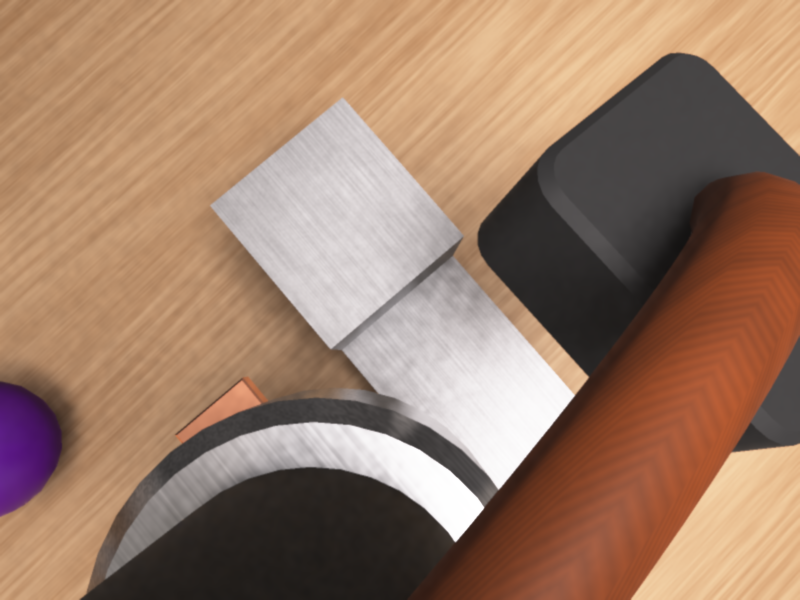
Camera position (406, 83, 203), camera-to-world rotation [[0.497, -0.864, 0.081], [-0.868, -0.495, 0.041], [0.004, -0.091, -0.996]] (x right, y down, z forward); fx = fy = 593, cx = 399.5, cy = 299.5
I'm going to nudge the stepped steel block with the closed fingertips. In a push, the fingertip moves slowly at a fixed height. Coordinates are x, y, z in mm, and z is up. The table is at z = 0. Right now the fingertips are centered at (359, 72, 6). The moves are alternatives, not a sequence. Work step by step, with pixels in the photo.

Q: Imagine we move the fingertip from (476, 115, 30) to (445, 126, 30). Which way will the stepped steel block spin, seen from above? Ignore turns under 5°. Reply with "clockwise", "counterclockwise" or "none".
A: Center of mass: (392, 295)
Path: (422, 100) to (336, 171)
Looking along the push, its line passes 38 mm right of the center of mass.
Pushing on the right turns it counterclockwise.
Answer: counterclockwise

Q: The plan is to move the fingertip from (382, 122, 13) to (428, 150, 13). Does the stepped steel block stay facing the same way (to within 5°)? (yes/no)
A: Center of mass: (392, 295)
Path: (252, 359) to (252, 194)
Looking along the push, its line passes 45 mm left of the center of mass.
Pushing on the left turns it clockwise.
Answer: no
